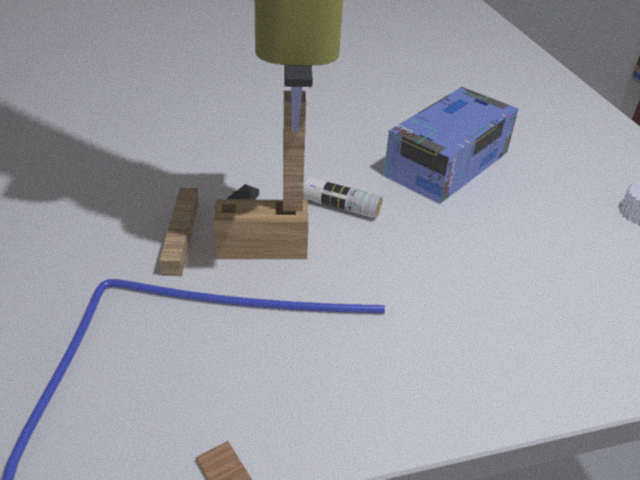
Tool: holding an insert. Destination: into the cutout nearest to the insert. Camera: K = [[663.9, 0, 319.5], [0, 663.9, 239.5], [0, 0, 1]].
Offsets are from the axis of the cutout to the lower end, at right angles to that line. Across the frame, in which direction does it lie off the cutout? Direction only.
right
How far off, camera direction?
5 mm too far from the camera.
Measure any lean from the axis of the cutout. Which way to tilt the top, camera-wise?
Away from the camera.
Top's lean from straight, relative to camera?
2° toward the camera.
